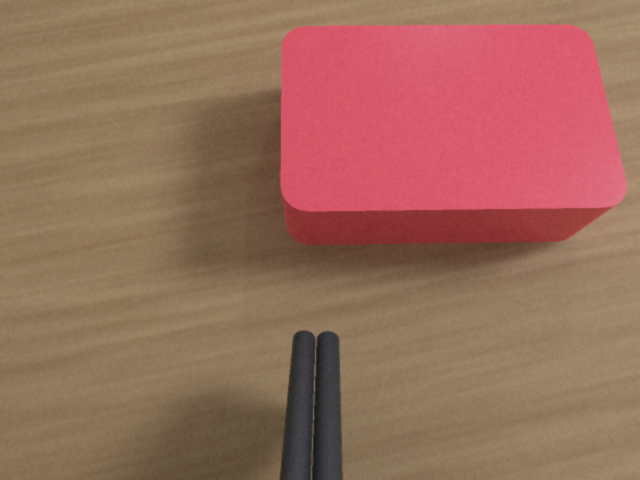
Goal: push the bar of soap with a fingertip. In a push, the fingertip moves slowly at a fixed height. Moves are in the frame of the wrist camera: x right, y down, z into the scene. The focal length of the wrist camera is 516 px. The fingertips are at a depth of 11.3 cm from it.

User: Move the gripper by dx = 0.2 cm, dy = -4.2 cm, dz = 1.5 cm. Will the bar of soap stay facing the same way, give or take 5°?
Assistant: No

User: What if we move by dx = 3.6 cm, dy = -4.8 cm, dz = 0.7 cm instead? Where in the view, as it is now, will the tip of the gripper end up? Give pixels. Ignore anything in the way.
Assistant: (470, 155)

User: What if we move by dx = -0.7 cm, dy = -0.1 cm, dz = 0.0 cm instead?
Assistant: (285, 361)
